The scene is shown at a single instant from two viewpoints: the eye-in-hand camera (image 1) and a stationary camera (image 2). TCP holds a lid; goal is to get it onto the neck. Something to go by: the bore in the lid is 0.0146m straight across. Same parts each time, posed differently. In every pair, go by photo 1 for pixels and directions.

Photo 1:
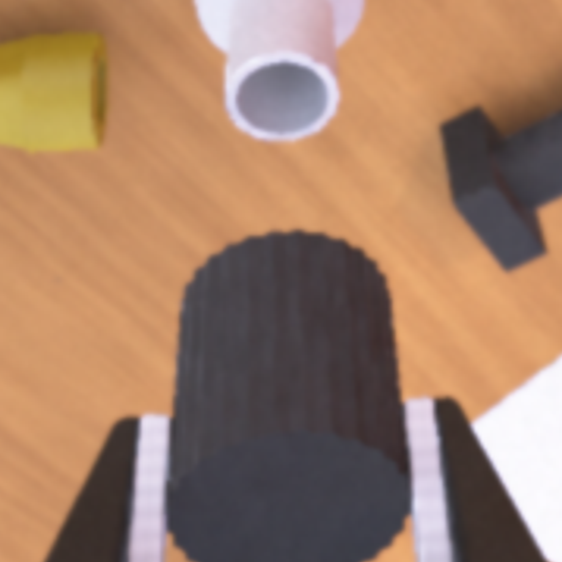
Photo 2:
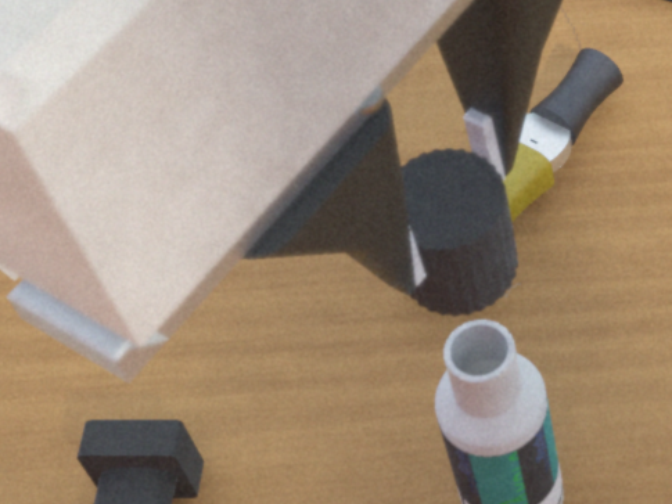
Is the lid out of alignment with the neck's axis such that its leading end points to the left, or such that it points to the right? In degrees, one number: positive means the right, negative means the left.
0.0
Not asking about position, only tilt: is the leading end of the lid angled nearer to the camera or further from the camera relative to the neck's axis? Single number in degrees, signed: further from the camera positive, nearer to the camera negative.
0.0
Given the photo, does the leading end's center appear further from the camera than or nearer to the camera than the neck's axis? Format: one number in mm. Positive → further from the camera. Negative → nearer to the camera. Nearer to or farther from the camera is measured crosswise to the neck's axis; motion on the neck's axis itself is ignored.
-0.1
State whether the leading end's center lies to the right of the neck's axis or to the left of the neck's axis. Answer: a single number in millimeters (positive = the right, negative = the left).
0.1

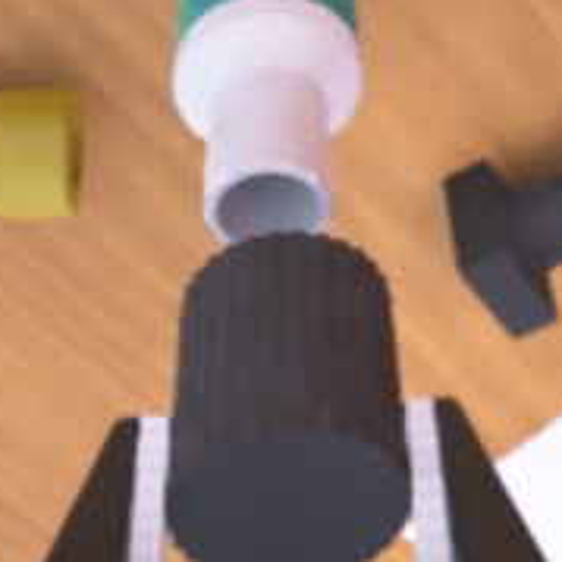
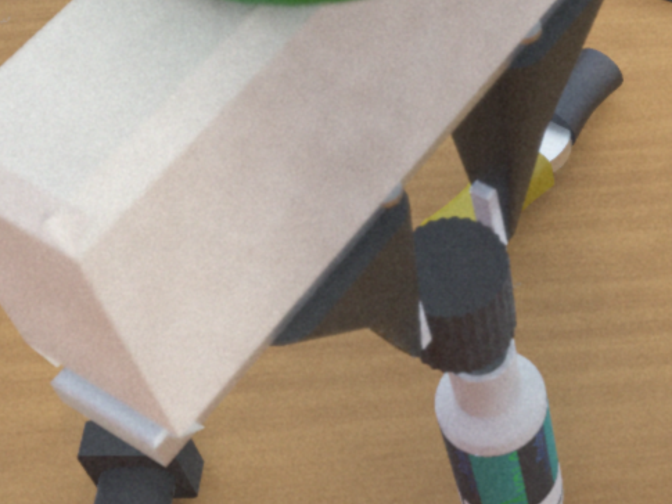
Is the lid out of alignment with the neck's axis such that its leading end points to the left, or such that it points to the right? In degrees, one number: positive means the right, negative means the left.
0.1
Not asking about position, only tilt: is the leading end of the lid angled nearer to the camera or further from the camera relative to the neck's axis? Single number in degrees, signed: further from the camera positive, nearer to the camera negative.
2.7
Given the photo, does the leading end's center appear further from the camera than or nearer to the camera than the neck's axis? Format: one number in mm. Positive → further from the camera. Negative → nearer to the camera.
1.3
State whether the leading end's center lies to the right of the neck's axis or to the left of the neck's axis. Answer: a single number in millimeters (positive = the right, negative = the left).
1.7

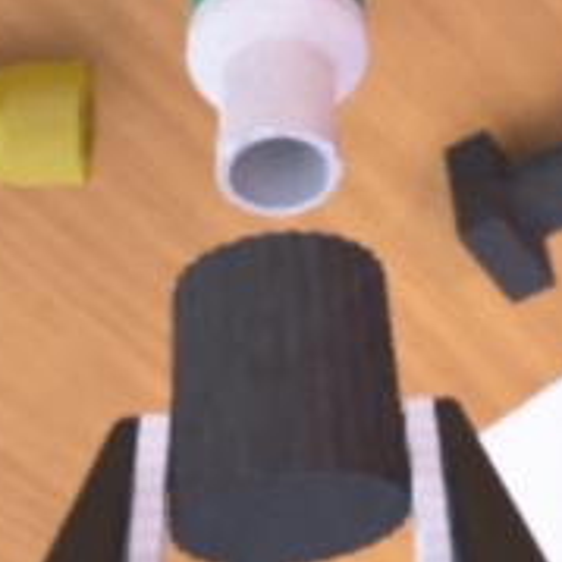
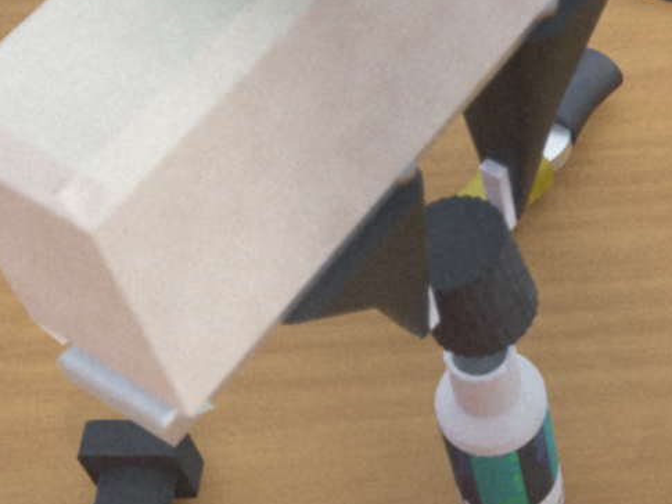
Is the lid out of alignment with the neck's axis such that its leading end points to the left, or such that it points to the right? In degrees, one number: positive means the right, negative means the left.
-2.3
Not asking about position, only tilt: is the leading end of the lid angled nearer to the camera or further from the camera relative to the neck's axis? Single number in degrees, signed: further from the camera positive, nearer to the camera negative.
-10.6
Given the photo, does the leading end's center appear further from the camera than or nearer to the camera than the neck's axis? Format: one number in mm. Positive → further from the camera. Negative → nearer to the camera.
-3.5
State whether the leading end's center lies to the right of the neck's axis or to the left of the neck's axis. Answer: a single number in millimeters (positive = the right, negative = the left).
-0.1
